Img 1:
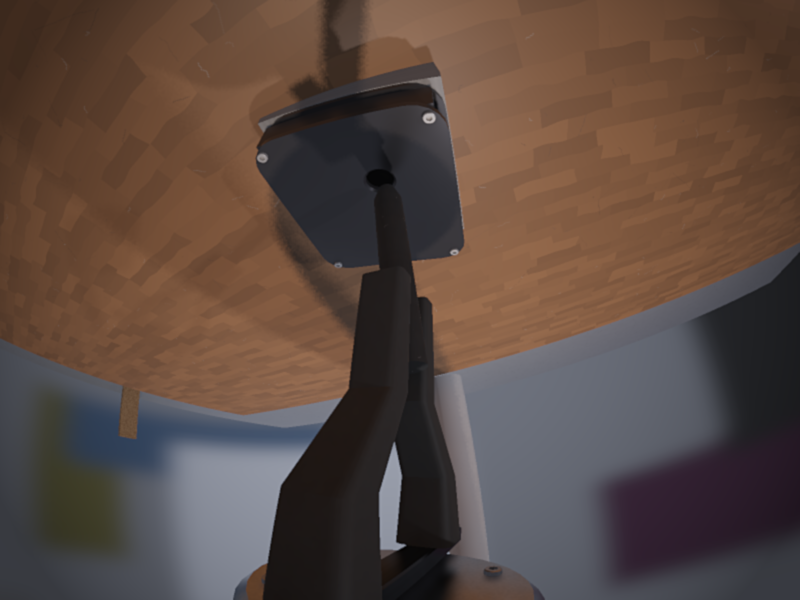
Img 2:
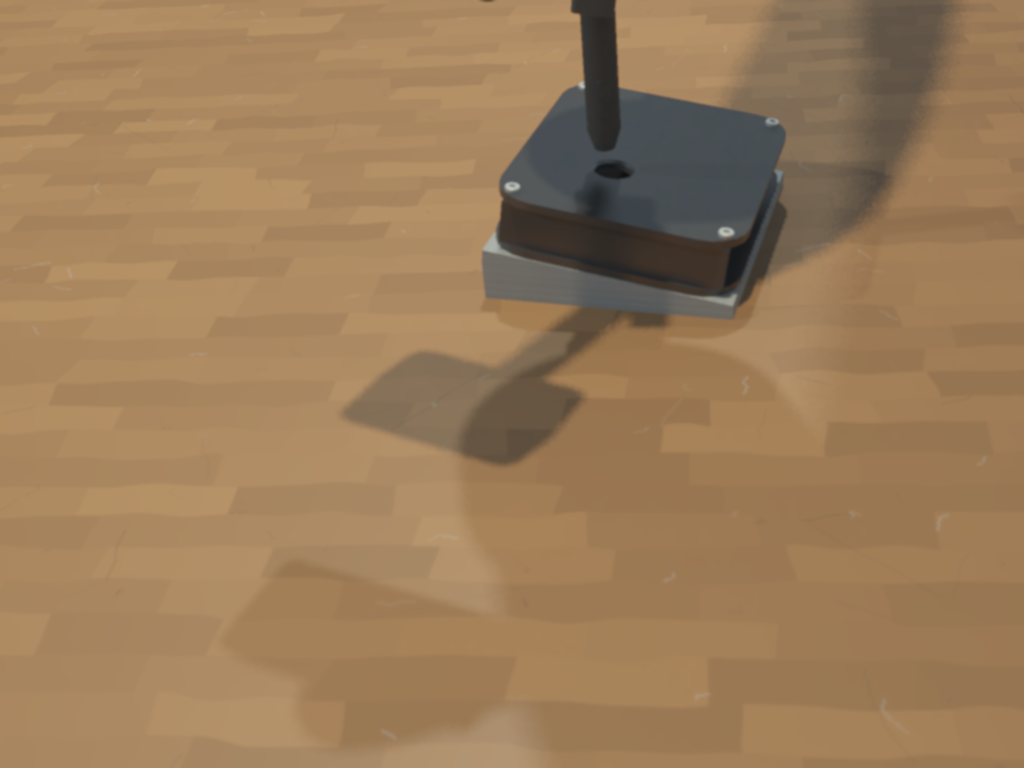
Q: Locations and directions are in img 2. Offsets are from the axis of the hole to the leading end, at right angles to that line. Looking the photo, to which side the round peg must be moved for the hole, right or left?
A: Right
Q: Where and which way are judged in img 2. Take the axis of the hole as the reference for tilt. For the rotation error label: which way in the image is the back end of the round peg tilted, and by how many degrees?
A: Left, 9°
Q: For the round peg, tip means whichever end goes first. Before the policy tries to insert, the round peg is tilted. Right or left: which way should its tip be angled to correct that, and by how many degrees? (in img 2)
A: Left, 9 degrees
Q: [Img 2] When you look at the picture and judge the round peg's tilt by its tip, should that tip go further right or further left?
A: The tip should go further left.
